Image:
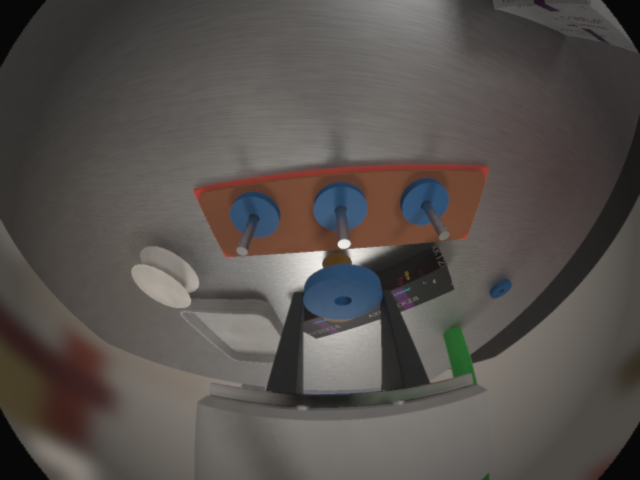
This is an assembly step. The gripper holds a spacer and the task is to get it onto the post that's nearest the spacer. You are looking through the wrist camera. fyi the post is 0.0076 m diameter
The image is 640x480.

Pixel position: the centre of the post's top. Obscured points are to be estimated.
(344, 244)
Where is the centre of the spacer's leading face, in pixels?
(342, 288)
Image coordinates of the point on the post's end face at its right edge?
(350, 243)
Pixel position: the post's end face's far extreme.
(344, 248)
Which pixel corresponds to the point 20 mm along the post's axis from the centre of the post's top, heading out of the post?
(346, 269)
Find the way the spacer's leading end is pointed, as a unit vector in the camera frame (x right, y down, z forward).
[0.00, -0.66, 0.75]
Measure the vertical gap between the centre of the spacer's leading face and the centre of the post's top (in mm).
31.8 mm
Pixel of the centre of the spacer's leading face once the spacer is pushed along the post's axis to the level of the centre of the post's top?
(339, 245)
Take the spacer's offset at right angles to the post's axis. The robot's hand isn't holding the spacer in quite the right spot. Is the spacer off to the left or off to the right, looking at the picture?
It's off to the left.
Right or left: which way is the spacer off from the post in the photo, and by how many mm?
Left, 3.1 mm
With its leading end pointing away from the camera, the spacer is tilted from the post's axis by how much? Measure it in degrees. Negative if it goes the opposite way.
0.0
